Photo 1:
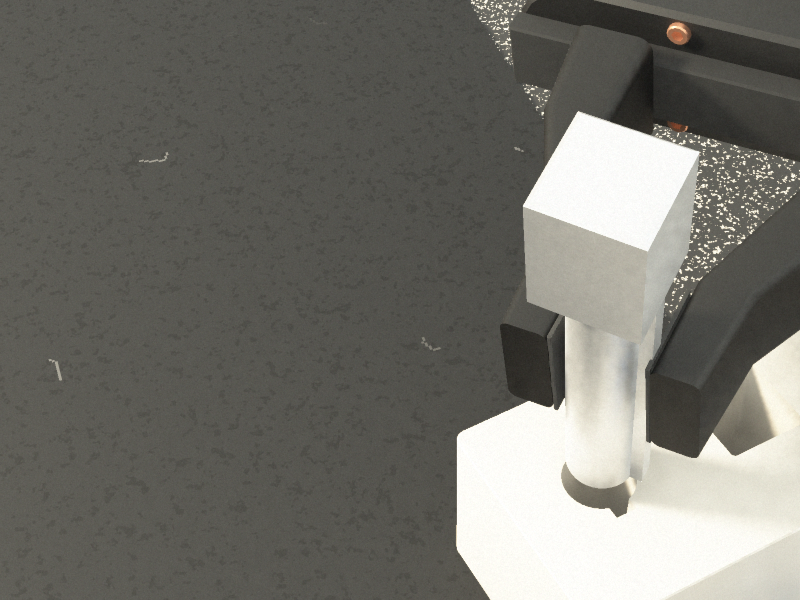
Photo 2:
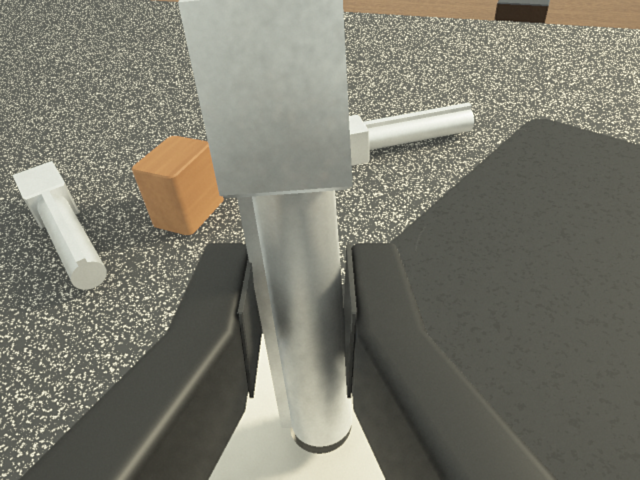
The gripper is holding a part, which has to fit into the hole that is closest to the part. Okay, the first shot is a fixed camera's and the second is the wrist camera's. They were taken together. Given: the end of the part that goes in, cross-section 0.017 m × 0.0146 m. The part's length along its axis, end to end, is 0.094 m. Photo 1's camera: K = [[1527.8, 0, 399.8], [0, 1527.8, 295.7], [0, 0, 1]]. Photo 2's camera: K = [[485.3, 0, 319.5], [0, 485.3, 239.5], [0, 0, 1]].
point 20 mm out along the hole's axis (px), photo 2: (314, 378)
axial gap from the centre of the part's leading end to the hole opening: 4.9 mm
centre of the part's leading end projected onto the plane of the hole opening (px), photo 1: (599, 470)
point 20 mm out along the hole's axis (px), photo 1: (606, 417)
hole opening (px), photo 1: (598, 477)
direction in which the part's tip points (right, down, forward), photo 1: [0.09, 0.54, 0.83]
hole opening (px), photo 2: (320, 423)
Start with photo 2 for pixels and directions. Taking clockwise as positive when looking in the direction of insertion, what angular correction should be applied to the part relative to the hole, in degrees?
33°
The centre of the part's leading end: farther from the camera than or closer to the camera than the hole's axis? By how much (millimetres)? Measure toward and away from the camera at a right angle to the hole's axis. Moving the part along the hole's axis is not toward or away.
1.8 mm closer
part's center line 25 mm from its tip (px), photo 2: (312, 343)
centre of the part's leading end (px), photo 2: (321, 419)
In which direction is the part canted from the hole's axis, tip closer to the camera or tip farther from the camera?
closer
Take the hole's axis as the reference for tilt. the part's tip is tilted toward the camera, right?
yes
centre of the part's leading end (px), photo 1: (601, 456)
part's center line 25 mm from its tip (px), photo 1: (603, 396)
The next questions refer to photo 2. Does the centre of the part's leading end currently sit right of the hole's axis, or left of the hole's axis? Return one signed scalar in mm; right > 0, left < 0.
0.4
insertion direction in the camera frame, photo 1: [0.03, 0.68, 0.74]
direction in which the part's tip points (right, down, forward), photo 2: [0.08, 0.85, 0.52]
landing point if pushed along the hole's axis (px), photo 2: (323, 429)
